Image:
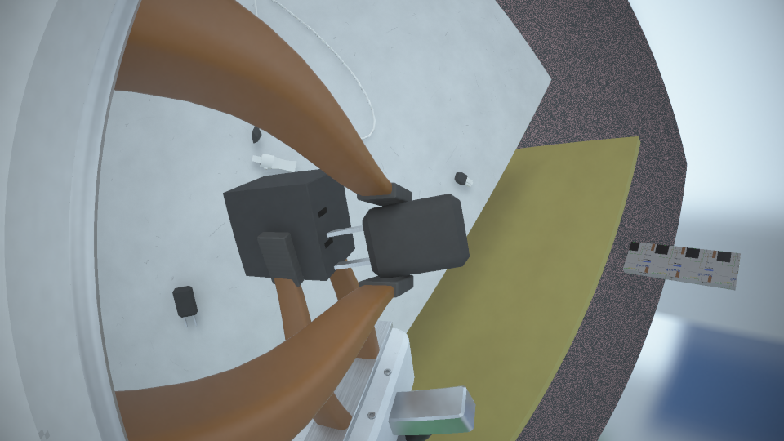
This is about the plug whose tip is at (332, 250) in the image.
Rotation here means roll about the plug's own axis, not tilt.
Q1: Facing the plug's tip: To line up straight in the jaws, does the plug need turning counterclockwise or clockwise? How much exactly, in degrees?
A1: Counterclockwise, 11°

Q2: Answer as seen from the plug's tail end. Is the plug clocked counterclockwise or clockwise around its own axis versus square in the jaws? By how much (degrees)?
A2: Counterclockwise, 11°

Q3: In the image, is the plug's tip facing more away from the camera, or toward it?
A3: Away
